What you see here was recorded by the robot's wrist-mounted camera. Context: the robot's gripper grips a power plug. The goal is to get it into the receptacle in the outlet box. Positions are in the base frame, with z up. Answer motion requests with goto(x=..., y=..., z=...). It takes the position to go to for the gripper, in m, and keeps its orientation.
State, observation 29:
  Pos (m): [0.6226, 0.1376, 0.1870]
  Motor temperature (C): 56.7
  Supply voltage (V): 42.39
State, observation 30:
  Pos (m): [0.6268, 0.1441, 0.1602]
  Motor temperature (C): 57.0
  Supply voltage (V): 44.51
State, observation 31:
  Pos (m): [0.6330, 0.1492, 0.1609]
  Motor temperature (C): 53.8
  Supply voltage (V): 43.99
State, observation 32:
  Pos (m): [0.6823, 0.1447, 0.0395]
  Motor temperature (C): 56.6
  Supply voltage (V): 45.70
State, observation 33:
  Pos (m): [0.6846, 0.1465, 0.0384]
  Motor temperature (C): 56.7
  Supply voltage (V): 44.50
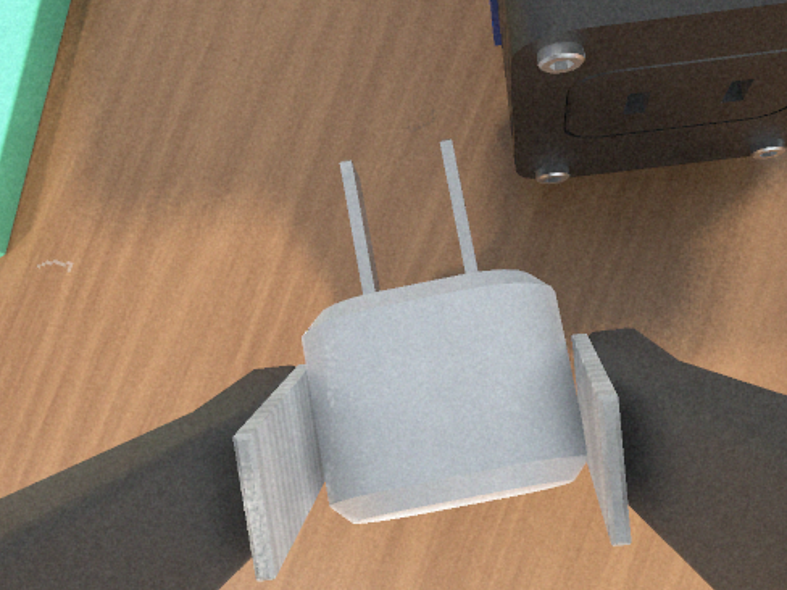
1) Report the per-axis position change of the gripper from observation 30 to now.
[0.0578, 0.0024, -0.1218]

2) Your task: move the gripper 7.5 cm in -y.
goto(x=0.6846, y=0.0715, z=0.0384)
